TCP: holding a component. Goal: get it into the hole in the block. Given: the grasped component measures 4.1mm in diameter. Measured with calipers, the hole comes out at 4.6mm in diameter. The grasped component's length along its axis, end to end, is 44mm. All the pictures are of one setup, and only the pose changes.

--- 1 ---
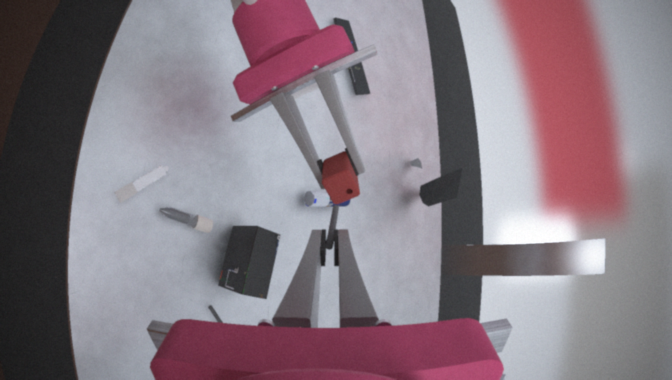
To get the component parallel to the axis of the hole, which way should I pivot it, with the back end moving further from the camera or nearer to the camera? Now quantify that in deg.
Further, 7 degrees
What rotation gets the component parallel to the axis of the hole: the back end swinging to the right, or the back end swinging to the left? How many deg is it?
Right, 5 degrees
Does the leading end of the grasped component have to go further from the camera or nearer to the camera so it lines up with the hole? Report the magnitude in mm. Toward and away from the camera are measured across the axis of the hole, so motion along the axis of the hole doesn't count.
Nearer, 1.7 mm
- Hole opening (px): (349, 191)

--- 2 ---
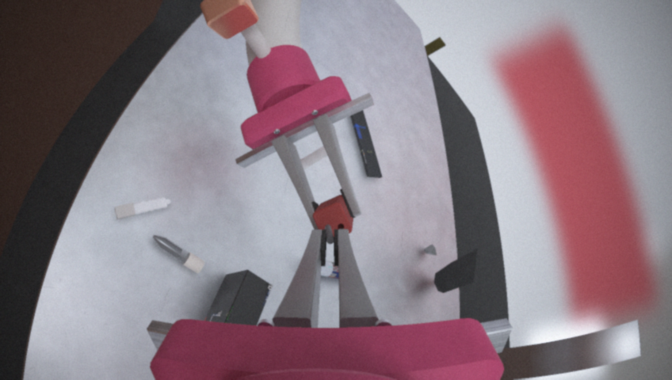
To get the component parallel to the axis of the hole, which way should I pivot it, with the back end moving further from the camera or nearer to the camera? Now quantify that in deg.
Further, 9 degrees
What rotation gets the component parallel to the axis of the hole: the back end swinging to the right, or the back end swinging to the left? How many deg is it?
Left, 6 degrees
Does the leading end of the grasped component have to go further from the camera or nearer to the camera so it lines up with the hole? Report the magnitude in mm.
Nearer, 3.0 mm
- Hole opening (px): (340, 227)

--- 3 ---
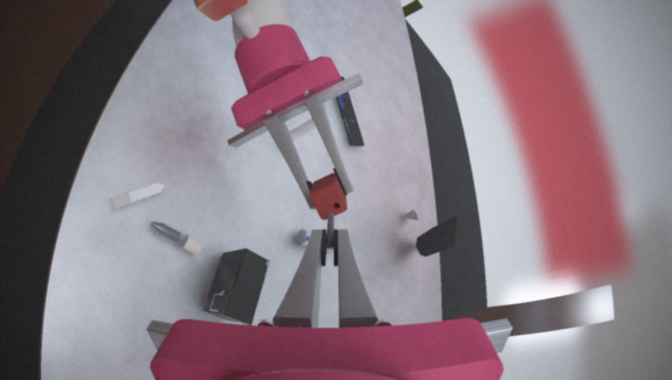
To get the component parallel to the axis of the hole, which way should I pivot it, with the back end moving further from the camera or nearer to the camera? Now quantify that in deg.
0 degrees
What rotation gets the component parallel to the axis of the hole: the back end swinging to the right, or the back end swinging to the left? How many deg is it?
0 degrees
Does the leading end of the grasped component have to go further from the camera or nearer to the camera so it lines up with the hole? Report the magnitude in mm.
Nearer, 1.0 mm
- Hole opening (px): (336, 205)

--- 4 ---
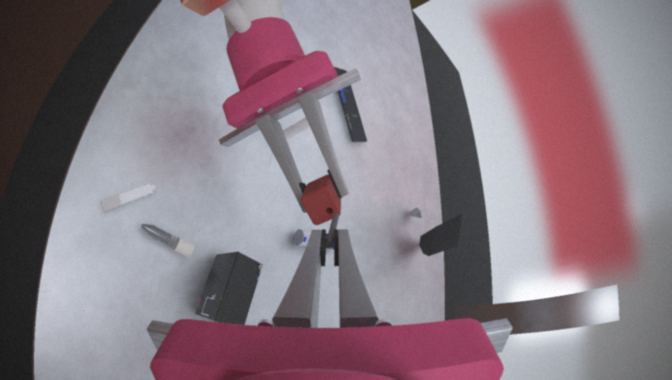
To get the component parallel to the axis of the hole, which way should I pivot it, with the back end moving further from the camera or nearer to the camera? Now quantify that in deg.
Further, 2 degrees
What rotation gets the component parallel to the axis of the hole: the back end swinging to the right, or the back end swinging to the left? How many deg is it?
Right, 4 degrees
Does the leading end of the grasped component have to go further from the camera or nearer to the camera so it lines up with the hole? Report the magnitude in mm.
Nearer, 2.0 mm
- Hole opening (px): (329, 210)

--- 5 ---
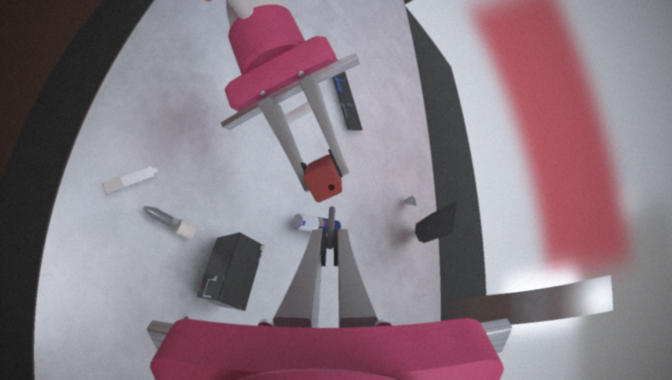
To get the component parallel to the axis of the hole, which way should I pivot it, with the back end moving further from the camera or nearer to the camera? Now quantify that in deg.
Nearer, 4 degrees
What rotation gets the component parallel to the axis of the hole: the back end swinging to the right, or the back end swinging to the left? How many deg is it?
Right, 1 degree
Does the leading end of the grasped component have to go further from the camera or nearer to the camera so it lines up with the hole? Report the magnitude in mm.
Nearer, 10.4 mm
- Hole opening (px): (331, 187)

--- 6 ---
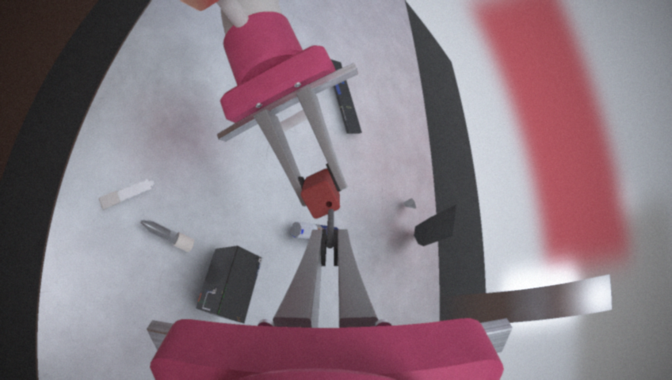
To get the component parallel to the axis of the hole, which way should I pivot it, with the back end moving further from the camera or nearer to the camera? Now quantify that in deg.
0 degrees
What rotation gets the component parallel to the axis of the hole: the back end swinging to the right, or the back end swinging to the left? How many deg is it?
0 degrees
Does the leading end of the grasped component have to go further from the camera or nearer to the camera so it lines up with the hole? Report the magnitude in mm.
Nearer, 2.1 mm
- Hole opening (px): (328, 204)

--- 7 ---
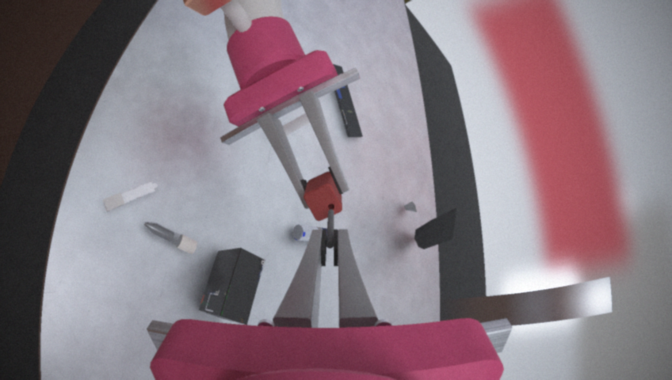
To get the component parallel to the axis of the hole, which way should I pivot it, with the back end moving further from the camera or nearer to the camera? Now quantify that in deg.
0 degrees
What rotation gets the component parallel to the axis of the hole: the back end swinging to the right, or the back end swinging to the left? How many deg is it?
0 degrees
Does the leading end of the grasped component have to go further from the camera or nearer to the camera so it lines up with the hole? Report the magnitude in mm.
0.0 mm
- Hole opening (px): (331, 206)
